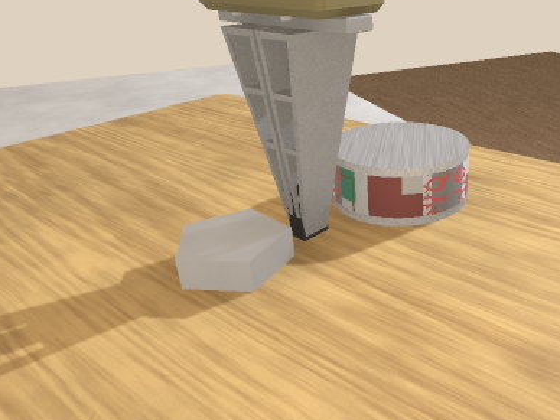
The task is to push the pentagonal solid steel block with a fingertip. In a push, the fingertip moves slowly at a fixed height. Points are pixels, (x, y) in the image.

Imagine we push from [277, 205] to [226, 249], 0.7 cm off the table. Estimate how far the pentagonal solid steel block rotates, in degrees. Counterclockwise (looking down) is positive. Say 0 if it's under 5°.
11
